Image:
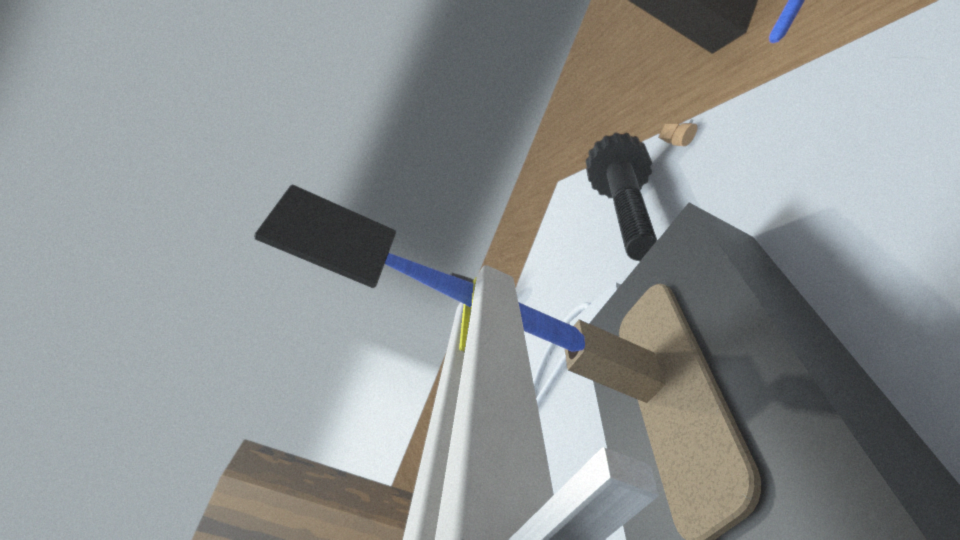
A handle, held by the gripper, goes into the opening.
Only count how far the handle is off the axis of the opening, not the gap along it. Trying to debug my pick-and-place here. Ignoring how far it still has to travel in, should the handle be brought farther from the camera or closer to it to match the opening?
Farther

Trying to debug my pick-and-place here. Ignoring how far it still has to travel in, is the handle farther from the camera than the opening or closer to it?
Closer

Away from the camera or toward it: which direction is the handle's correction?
Away from the camera.

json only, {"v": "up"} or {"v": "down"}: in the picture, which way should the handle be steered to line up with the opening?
{"v": "down"}

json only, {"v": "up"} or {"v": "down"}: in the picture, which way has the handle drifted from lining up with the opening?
{"v": "up"}

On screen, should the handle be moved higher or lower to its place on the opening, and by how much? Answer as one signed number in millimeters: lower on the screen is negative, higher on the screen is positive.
-1.8 mm

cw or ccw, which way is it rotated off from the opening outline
cw

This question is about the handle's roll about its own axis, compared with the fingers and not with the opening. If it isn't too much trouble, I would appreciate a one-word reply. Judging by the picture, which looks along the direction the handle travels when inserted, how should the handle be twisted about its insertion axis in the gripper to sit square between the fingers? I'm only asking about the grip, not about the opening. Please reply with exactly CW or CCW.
CCW
